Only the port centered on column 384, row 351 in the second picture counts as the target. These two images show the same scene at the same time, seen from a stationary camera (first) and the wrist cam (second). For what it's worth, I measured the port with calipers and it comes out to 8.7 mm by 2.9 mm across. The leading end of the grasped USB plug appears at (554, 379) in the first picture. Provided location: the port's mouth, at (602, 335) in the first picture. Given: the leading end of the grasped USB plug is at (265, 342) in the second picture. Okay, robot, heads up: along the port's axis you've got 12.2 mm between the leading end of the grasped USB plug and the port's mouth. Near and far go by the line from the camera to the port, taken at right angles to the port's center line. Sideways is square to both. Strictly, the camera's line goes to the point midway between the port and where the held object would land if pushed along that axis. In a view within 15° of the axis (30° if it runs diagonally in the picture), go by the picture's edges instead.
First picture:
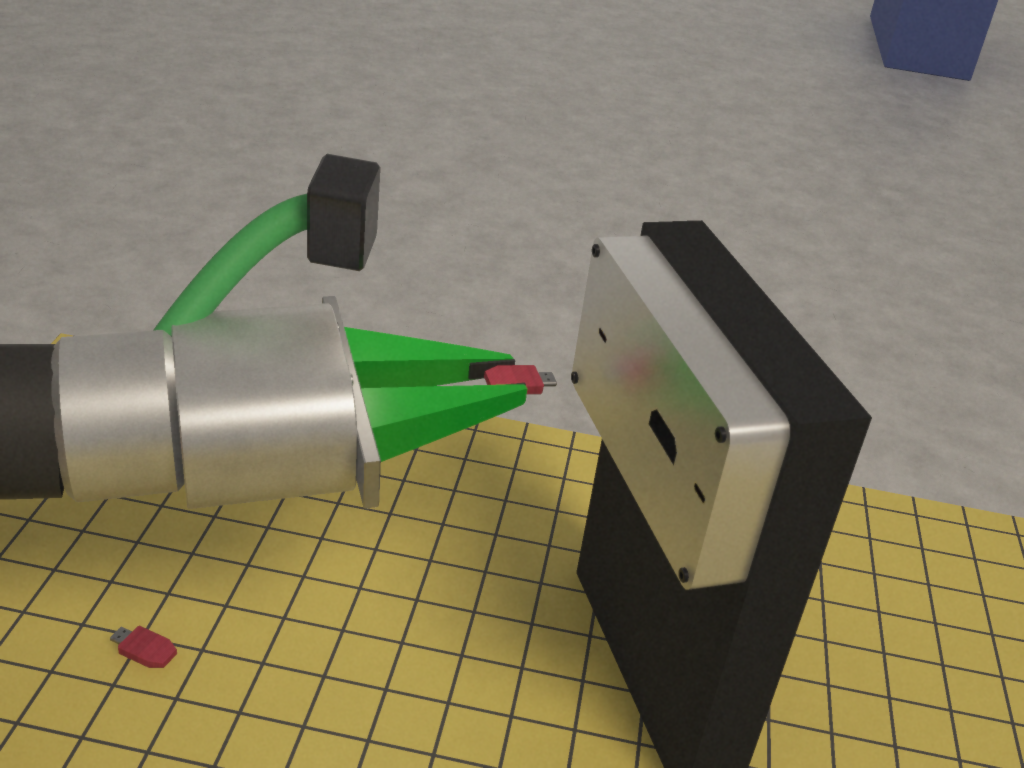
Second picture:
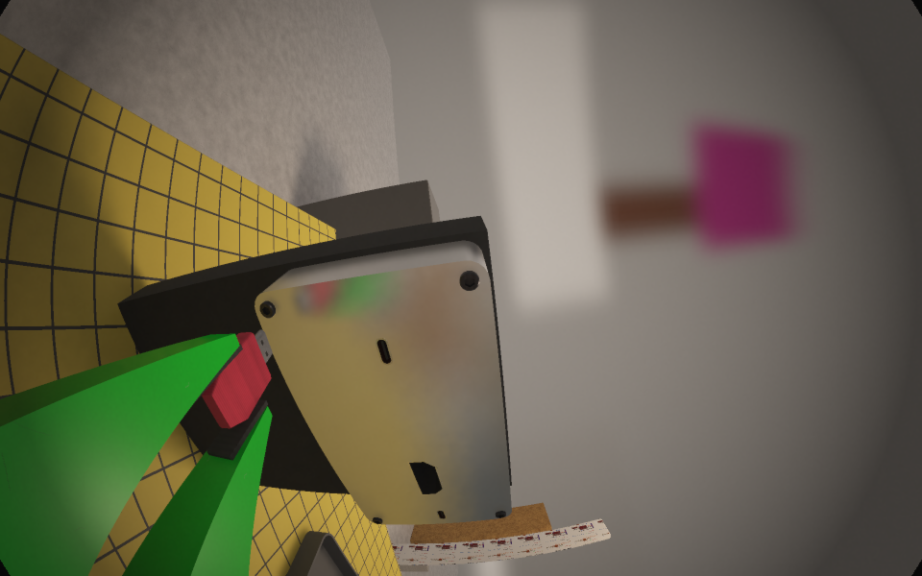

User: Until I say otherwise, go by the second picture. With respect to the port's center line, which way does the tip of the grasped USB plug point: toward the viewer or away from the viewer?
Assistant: away
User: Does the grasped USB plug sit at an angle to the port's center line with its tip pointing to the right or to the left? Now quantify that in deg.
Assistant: 3.0° left
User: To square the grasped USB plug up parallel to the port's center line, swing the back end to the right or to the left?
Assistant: left
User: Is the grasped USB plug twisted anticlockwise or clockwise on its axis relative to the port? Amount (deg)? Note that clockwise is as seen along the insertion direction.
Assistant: 2.5° clockwise
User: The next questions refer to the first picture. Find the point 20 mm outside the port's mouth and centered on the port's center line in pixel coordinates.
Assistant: (555, 338)
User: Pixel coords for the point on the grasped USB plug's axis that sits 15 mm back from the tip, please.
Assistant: (520, 379)
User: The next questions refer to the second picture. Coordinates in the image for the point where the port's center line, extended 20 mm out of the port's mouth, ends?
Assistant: (370, 395)
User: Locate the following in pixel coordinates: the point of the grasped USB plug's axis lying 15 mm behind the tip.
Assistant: (242, 373)
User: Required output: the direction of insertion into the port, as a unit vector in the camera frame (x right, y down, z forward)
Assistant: [-0.02, -0.38, 0.92]
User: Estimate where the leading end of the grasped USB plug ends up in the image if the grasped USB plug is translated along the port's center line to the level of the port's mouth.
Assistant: (283, 322)
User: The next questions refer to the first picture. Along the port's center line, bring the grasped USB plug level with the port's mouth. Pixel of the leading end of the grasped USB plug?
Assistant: (581, 377)
